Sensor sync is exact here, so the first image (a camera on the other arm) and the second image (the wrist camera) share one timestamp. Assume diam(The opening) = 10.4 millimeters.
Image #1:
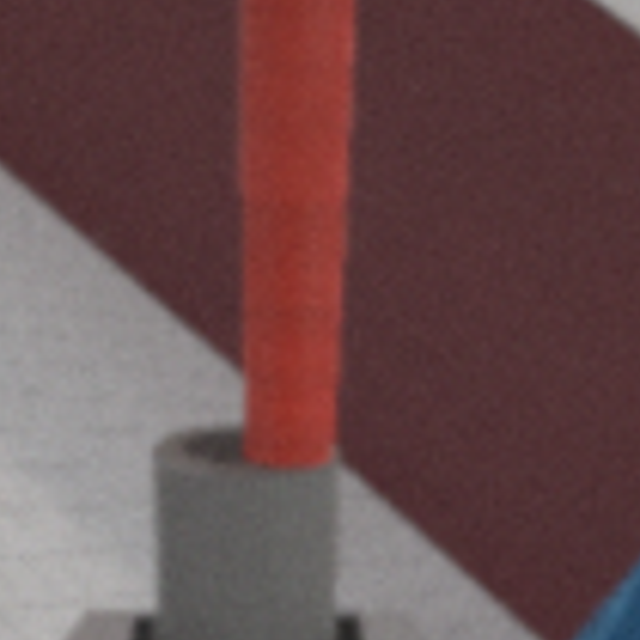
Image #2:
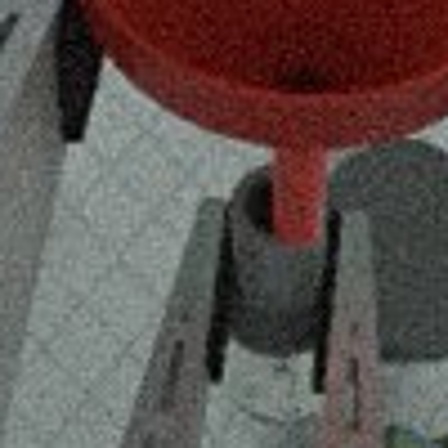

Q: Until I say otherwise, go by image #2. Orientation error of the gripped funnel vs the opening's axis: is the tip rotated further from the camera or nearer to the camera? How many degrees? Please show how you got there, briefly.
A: If it were straight, the gripped funnel would be seen about 24° from end-on
It's seen about 26° from end-on
Its tail end leans 26 - 24 = 2° further from the camera, so its tip points nearer to the camera
So: Nearer, 2°
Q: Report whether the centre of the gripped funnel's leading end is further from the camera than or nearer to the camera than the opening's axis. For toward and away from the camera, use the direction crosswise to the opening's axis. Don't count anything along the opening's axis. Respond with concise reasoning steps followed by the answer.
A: Image #2: tip at (297, 226), opening at (277, 204)
Image #1: tip at (288, 455), opening at (245, 446)
Let g be the gap along the axis, d the offset away from image #2's camera, and s the offset to the right in image #2
s ≈ 3.0 mm
In image #2 it looks -3.6 mm out along the axis: 0.42 g + 0.91 d - 0.01 s = -3.6
In image #1 it looks -0.7 mm out along the axis: 0.96 g + 0.28 d + 0.04 s = -0.7
Solving: g = 0.3 mm, d = -4.1 mm
So: Nearer
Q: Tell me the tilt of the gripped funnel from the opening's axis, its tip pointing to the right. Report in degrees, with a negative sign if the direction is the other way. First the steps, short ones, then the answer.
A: Tip at (297, 226)
50 mm back along its center line: (305, 54)
If it were straight, that would be at (294, 64)
The difference has a component of 10.9 px to the right
At about 7.89 px/mm, that's 10.9 / 7.89 = 1.4 mm
Its tail end leans asin(1.4 / 50) = 2° that way, so its tip points to the left
So: -2
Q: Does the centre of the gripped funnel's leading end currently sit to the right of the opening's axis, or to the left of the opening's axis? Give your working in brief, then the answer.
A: Tip at (297, 226), opening at (277, 204)
Gap along the axis ≈ 0.3 mm
Pushed straight in, it lands at (297, 227)
Its miss has a component of 19.1 px to the right
Scale that way ≈ 6.41 px/mm
Offset = 19.1 / 6.41 = 3.0 mm
So: Right
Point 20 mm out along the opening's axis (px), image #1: (243, 205)
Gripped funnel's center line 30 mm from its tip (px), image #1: (296, 80)
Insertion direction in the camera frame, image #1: [0.01, 0.92, 0.40]
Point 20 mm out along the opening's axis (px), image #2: (275, 146)
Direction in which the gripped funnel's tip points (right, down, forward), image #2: [0.00, 0.59, 0.81]
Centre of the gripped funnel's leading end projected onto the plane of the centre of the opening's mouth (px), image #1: (288, 458)
